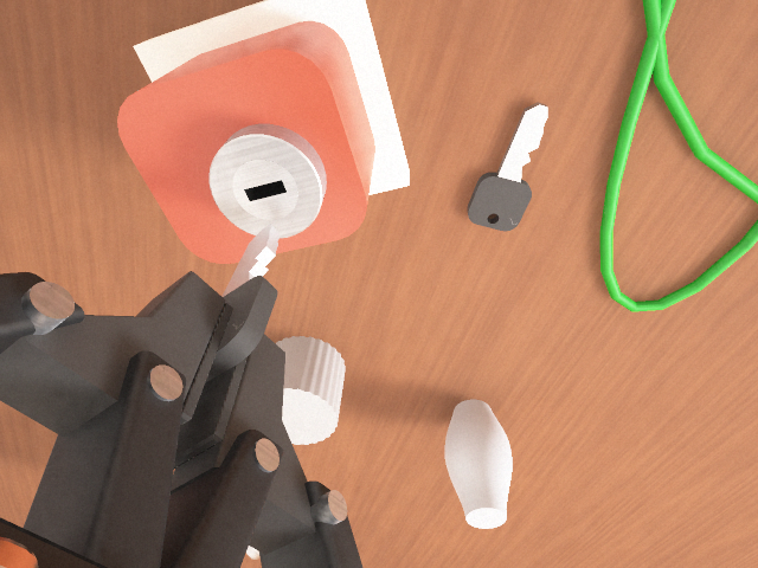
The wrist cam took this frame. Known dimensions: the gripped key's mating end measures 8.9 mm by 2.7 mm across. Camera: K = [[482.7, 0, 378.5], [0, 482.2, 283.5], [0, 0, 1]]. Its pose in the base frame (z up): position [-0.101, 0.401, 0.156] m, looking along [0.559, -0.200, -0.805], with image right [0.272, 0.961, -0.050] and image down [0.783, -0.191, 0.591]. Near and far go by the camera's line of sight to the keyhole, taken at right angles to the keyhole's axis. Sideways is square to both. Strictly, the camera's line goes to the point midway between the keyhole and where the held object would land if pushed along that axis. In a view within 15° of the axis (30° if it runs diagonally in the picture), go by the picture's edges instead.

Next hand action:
Twist the gripped key 21° clockwise, as seen from its rear end. Shift the gripped key 4.9 mm left and 6.4 mm to the near side. Then push it straight in.
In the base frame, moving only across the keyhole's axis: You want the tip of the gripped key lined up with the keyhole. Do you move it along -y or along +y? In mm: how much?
+y, 1.2 mm
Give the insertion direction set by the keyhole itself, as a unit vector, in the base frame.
[0.00, 0.00, -1.00]
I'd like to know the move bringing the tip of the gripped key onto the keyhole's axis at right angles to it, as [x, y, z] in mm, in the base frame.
[-8.0, 1.2, 0.0]
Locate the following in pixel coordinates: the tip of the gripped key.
[270, 230]
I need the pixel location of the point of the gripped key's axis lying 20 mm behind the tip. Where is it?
[246, 281]
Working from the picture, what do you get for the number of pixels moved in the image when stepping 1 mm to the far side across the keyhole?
3.8
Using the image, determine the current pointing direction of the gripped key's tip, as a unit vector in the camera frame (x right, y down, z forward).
[0.05, -0.59, 0.80]
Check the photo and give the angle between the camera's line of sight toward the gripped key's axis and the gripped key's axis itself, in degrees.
34°
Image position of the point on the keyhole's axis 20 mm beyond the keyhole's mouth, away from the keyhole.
[240, 235]
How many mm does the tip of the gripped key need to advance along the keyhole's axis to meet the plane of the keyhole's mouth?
4.1 mm
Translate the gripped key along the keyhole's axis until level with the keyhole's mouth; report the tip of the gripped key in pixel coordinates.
[274, 222]
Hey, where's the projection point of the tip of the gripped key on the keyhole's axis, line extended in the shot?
[261, 199]
